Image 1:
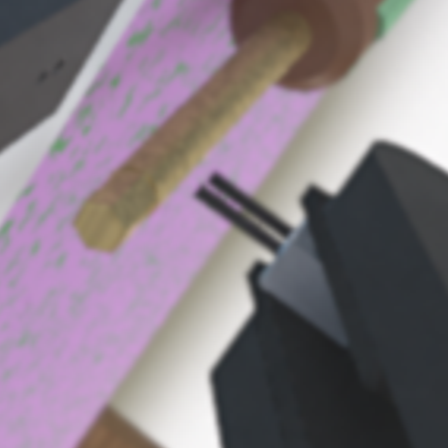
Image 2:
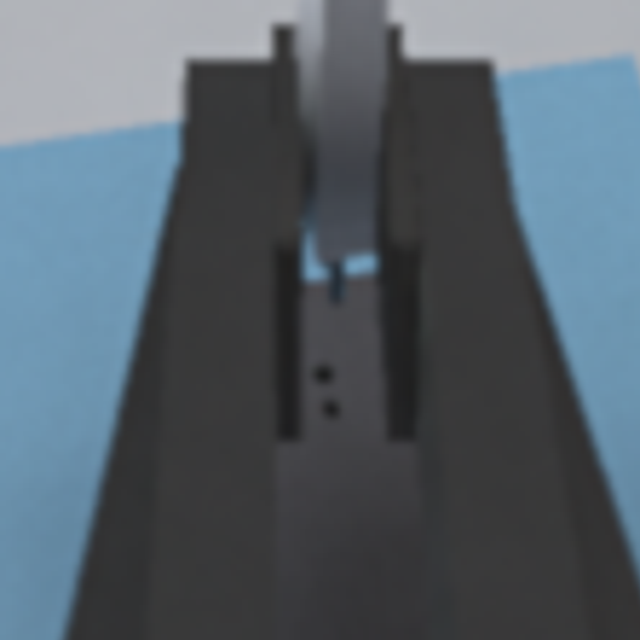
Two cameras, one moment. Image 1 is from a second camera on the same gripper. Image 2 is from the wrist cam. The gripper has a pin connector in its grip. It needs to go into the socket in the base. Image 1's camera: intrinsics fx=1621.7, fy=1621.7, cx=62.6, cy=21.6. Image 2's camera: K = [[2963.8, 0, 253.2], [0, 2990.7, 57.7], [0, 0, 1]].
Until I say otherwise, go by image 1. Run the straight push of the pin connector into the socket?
Yes. It's lined up and straight, so push it straight in.
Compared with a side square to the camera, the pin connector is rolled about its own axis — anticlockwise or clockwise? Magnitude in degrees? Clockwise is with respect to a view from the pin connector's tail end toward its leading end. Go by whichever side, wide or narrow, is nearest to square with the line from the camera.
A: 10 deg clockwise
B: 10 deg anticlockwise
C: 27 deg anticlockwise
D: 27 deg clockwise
C
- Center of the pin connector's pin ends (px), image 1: (203, 182)
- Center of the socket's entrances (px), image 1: (50, 71)
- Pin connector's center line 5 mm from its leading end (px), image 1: (270, 231)
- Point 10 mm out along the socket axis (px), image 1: (180, 165)
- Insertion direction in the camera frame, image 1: [-0.80, -0.57, 0.20]
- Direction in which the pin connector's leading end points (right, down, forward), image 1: [-0.79, -0.57, 0.21]
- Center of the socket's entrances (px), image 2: (328, 391)
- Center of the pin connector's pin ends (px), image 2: (331, 281)
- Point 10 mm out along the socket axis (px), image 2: (331, 298)
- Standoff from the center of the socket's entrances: 12 mm
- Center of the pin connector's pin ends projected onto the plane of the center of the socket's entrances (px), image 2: (328, 391)
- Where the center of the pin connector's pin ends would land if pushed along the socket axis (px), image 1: (50, 71)
